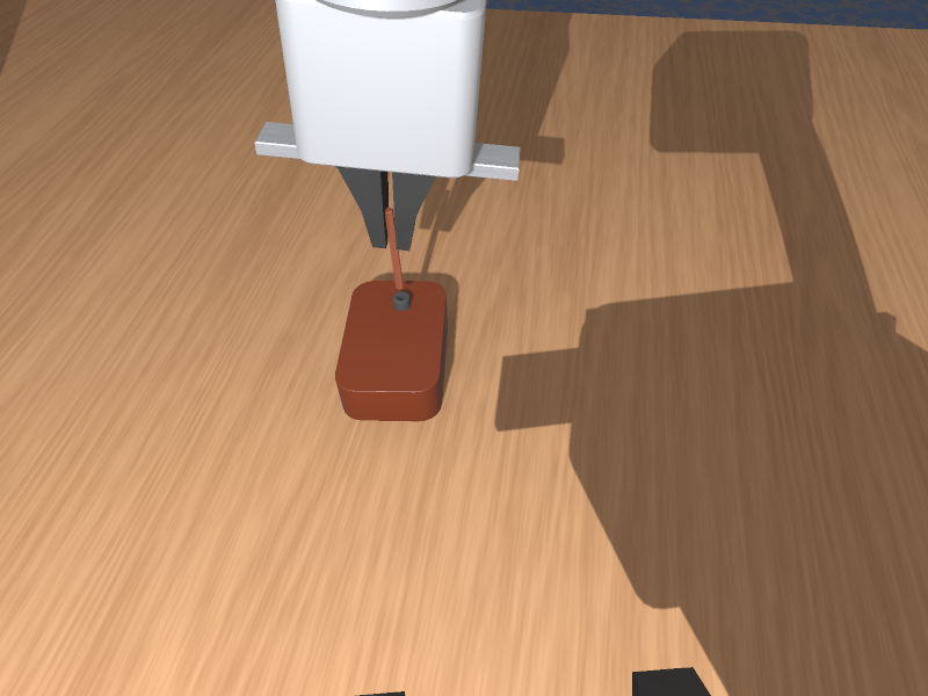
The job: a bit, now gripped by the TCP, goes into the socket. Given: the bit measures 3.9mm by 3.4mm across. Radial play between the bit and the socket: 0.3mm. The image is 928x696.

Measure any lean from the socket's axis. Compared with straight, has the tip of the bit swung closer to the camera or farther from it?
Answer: farther
